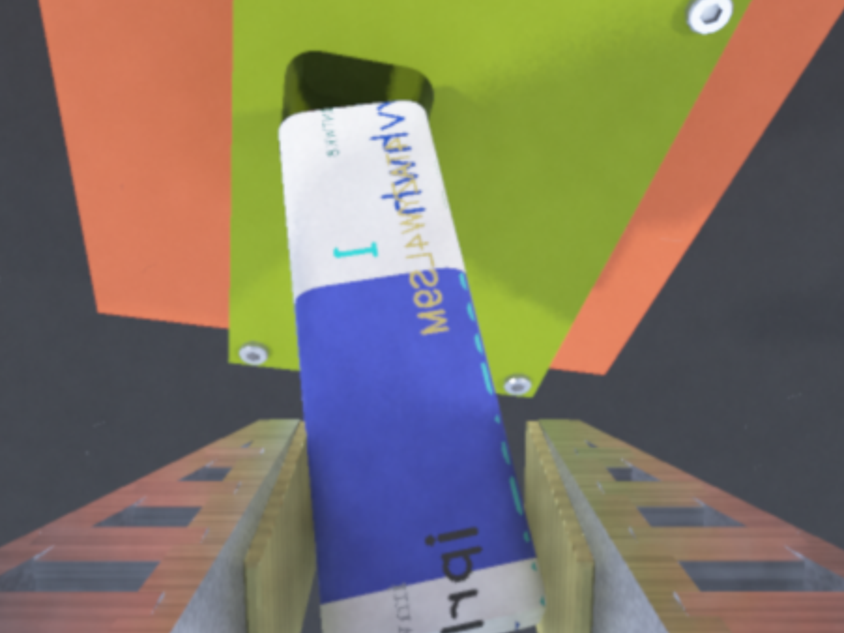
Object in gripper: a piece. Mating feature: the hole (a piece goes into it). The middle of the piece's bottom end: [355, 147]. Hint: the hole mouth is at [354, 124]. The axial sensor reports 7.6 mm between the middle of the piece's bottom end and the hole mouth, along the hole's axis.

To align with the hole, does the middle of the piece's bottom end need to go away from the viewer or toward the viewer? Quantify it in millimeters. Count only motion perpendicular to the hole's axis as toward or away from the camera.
away, 1 mm
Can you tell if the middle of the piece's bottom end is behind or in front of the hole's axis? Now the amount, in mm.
in front, 1 mm
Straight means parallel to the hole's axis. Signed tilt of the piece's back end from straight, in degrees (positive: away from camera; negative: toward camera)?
+17°
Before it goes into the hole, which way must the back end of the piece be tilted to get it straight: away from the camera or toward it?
The back end must be tilted 17° toward the camera.
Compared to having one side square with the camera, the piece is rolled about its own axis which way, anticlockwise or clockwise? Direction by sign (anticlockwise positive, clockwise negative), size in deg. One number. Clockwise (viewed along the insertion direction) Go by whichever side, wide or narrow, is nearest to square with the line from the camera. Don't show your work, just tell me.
-3
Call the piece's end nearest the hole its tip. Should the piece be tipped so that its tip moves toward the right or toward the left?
Its tip should move toward the right.
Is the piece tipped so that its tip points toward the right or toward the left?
Its tip points toward the left.
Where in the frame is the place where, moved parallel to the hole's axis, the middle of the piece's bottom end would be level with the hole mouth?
[358, 120]
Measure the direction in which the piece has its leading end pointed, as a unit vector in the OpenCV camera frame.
[-0.18, -0.83, 0.52]
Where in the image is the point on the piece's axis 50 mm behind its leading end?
[416, 517]
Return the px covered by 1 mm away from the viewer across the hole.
5.4
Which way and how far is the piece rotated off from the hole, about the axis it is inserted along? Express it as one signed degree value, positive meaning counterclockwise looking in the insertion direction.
+12°
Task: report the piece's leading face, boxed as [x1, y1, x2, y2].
[285, 99, 416, 189]
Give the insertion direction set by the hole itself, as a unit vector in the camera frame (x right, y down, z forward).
[-0.01, -0.64, 0.77]
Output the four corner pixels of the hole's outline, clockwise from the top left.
[286, 44], [440, 72], [411, 191], [277, 170]
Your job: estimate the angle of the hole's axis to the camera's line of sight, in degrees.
32°
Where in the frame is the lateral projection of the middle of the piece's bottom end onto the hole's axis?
[350, 151]
